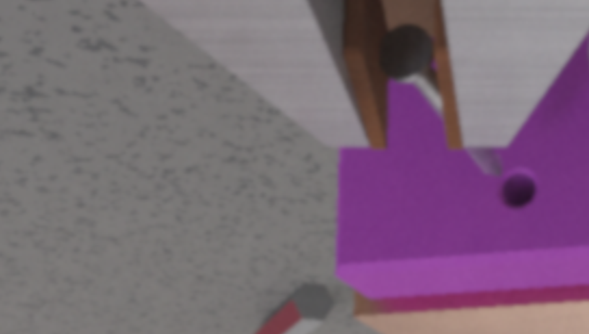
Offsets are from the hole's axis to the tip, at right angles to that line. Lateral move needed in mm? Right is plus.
1.0 mm
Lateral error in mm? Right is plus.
-1.0 mm
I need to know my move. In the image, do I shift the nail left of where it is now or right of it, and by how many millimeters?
Right of it, 1.0 mm
